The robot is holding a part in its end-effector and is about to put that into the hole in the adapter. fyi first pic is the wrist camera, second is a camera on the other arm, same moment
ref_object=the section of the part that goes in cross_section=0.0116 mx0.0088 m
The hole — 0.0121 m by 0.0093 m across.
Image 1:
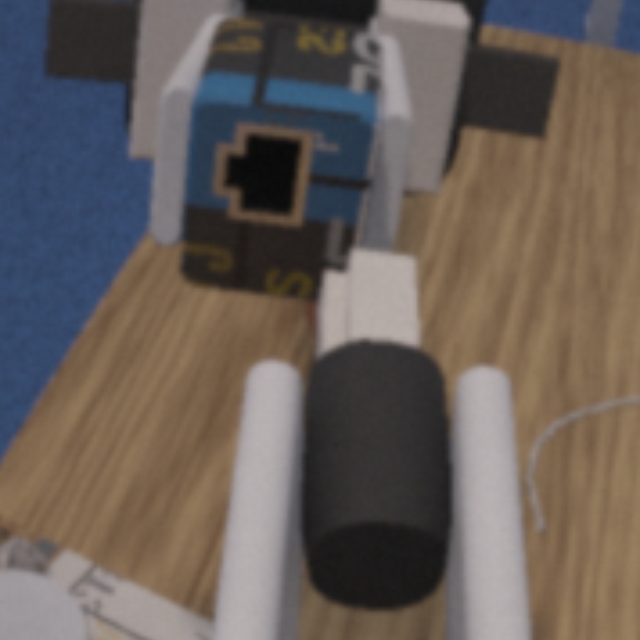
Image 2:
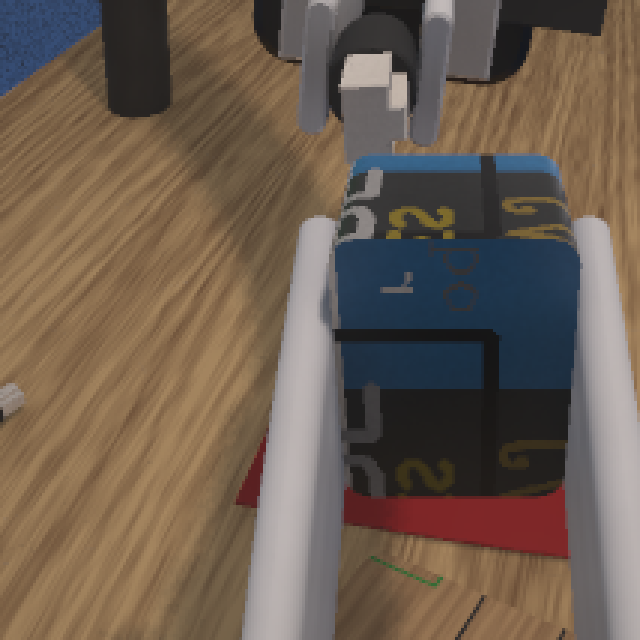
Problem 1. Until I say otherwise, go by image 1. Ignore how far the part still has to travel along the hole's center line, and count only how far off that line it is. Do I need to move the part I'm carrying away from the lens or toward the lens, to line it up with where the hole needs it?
I need to move it away from the lens.
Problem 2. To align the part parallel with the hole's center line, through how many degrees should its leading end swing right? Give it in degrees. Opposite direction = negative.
2
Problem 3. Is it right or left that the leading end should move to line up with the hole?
left
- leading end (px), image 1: (373, 294)
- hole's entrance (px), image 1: (269, 175)
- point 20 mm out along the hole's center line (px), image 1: (254, 273)
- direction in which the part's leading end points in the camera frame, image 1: [-0.01, -0.75, 0.66]
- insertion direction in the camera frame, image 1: [0.02, -0.76, 0.65]
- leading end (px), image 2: (366, 125)
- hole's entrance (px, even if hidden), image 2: (463, 237)
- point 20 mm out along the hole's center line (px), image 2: (462, 169)
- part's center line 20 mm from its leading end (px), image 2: (372, 79)
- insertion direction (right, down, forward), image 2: [0.00, 0.53, -0.85]
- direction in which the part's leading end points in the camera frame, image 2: [0.03, 0.54, -0.84]
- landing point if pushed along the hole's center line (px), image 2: (348, 205)
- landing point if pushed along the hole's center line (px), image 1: (378, 162)
